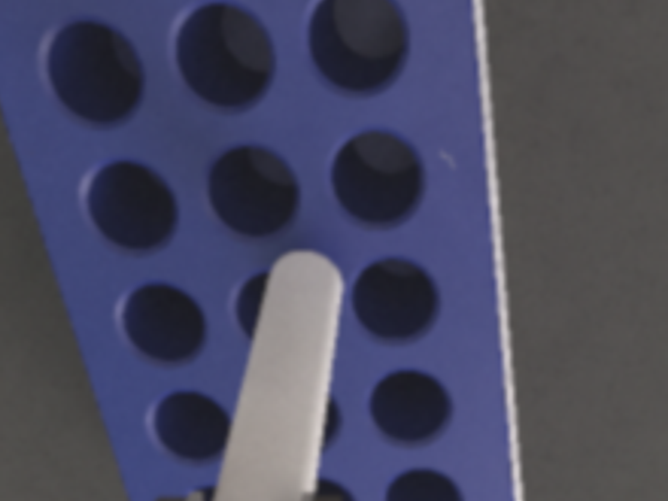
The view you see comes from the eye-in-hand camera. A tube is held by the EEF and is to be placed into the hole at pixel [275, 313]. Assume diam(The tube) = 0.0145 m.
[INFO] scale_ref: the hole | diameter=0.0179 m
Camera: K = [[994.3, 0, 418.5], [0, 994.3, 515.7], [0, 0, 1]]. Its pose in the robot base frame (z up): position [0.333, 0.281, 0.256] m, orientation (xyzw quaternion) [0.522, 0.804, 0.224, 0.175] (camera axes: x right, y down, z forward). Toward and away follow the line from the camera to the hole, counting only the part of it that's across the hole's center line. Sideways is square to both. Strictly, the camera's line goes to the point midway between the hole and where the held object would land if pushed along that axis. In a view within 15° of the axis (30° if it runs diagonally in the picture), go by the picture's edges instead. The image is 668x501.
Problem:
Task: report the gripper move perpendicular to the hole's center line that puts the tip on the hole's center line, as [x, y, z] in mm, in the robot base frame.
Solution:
[11.4, -3.7, 0.0]

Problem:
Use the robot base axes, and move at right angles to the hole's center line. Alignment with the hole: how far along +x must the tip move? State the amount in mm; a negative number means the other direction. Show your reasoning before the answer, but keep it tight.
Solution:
Move right ≈ -3.1 mm, along [0.05, 1.00, 0.00]
Move to the far side ≈ 11.5 mm, along [1.00, -0.05, 0.00]
x: -3.1 × 0.05 + 11.5 × 1.0 = 11.3 mm
So: 11.3

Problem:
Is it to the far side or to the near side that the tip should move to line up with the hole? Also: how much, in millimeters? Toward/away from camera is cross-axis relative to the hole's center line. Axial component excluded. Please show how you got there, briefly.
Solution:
Tip at x=306, y=281, hole at x=275, y=313
Gap along the axis ≈ 5.1 mm
Pushed straight in, it lands at x=309, y=273
Its miss has a component of 51.0 px to the near side
Scale that way ≈ 4.43 px/mm
Offset = 51.0 / 4.43 = 11.5 mm
So: 11.5 mm to the far side

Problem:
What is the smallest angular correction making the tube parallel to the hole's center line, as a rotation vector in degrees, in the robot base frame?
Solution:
[5, -7, 0]

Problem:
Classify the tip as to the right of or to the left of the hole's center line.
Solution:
Right

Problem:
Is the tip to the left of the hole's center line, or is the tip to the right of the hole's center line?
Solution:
Right

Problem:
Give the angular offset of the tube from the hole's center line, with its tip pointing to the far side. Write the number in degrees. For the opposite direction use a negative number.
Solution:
-7

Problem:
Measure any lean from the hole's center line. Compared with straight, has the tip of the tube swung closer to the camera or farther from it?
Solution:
closer

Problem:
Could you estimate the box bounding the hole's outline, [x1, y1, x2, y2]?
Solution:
[234, 273, 317, 352]

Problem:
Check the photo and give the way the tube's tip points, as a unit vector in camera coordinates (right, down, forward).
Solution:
[0.01, -0.67, 0.74]

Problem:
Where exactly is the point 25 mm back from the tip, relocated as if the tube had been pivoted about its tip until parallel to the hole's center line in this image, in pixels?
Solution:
x=286, y=329

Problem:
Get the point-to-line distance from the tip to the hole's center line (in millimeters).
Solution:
11.9
